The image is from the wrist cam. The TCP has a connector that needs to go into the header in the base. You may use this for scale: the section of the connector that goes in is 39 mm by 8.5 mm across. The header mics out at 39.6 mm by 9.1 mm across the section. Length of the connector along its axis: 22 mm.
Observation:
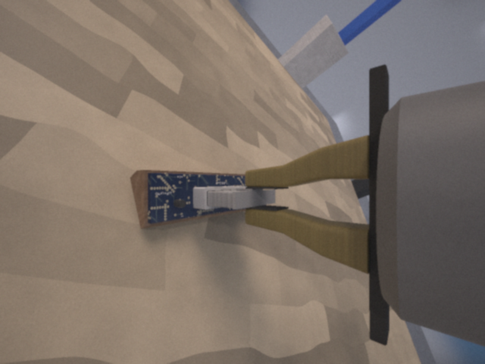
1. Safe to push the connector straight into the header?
Yes. It's lined up and straight, so guide it straight in.
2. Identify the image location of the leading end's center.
[229, 196]
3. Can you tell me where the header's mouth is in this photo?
[229, 196]
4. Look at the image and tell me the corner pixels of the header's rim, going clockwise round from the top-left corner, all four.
[206, 190], [247, 188], [247, 201], [206, 206]
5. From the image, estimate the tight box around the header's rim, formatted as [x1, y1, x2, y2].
[206, 188, 247, 206]
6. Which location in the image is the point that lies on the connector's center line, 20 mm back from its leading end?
[254, 198]
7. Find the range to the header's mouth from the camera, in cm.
14.1 cm
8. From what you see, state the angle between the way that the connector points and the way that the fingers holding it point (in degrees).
0 degrees
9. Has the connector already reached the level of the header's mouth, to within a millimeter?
yes
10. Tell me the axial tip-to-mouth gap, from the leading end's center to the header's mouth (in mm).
0.2 mm
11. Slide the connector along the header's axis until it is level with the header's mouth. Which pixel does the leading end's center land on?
[229, 196]
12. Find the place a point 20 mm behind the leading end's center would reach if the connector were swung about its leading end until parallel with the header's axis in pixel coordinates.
[254, 198]
